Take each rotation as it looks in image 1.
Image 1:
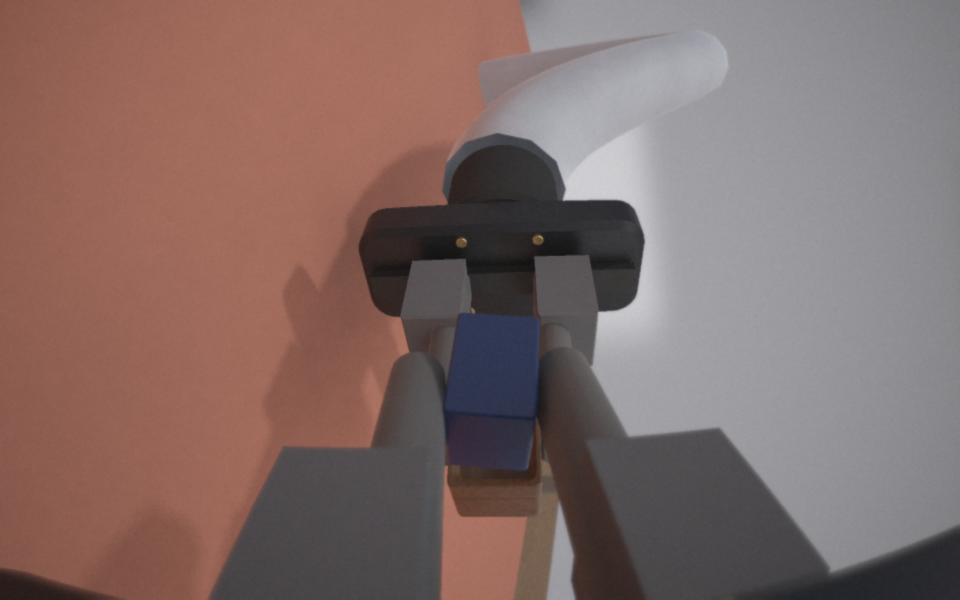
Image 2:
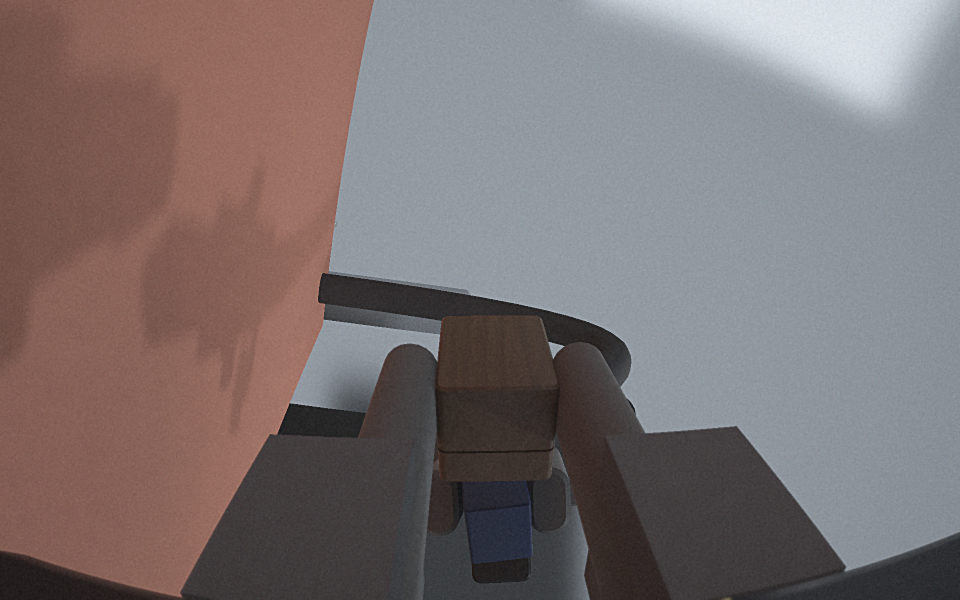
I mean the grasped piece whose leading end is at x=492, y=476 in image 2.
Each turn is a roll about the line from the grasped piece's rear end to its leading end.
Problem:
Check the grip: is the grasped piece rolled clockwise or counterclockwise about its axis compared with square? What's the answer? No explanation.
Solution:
clockwise

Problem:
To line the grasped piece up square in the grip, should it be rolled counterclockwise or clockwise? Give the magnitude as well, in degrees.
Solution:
counterclockwise, 8 degrees
